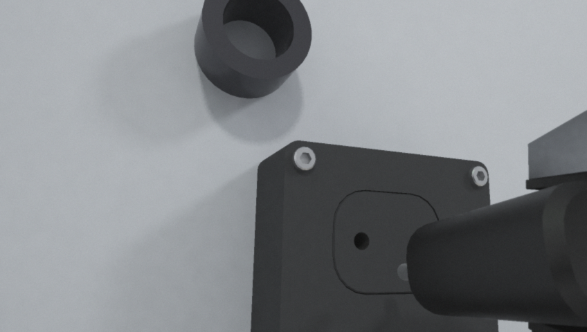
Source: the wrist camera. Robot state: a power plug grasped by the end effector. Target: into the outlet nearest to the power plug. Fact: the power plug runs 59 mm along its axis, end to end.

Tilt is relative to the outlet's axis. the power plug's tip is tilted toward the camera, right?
no
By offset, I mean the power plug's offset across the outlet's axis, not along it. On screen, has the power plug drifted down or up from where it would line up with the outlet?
Down
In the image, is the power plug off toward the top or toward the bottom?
Bottom
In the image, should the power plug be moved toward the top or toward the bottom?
Top
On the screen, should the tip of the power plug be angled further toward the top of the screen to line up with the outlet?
Yes
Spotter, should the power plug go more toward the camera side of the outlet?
Yes
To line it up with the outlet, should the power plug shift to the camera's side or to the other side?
the camera's side
